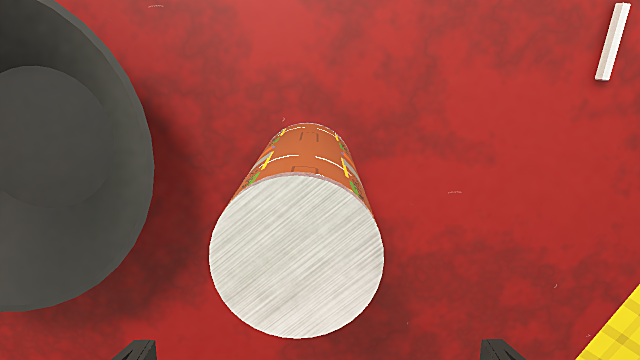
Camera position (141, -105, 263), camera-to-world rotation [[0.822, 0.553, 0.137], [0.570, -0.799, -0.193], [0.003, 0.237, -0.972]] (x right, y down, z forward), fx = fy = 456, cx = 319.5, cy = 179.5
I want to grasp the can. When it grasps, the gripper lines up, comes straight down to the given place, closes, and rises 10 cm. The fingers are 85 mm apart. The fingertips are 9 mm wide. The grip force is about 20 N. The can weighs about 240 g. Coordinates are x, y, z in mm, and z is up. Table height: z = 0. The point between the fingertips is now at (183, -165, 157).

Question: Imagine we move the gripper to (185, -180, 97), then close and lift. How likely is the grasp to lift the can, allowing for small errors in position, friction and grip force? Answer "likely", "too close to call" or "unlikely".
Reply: unlikely

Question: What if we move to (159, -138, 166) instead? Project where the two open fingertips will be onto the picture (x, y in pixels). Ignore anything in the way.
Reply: (108, 241) and (487, 240)

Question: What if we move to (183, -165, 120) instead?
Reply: (194, 288) and (442, 288)
